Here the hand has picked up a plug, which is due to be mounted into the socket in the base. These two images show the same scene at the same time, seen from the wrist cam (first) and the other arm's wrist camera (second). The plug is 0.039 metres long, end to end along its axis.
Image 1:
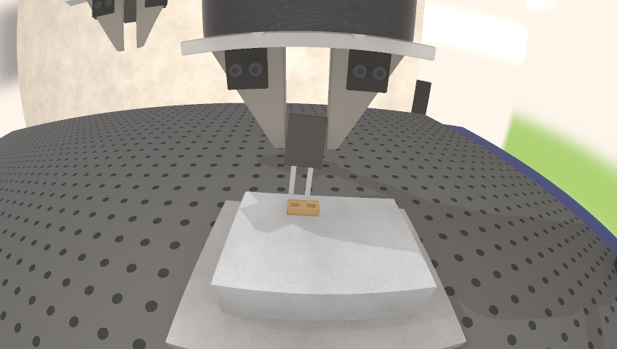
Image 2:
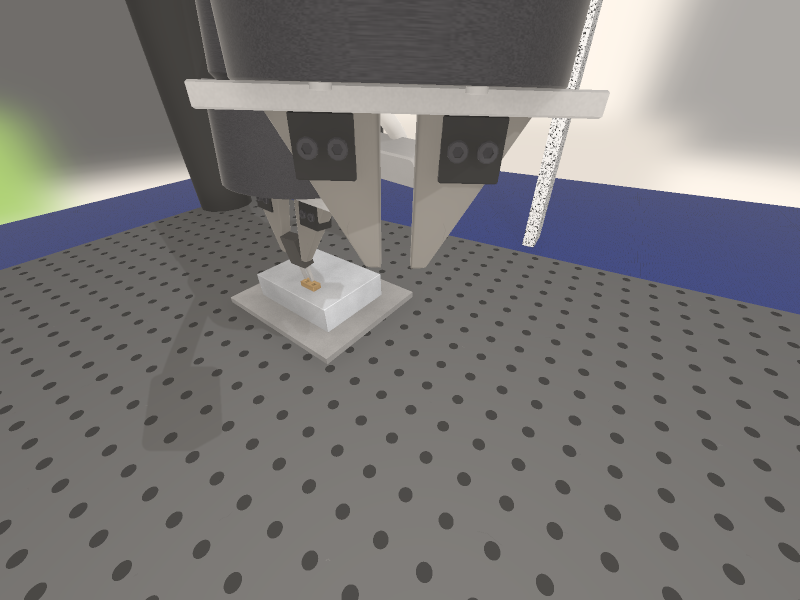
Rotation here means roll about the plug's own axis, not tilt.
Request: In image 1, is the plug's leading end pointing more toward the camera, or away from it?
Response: away
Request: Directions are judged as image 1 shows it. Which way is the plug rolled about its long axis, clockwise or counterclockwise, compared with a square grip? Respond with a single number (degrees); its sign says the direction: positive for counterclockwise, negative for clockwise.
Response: 1
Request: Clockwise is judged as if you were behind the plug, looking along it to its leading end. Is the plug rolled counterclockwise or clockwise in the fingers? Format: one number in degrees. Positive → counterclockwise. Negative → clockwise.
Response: 1
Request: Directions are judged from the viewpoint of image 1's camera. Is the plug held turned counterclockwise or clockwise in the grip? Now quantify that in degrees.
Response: counterclockwise, 1°
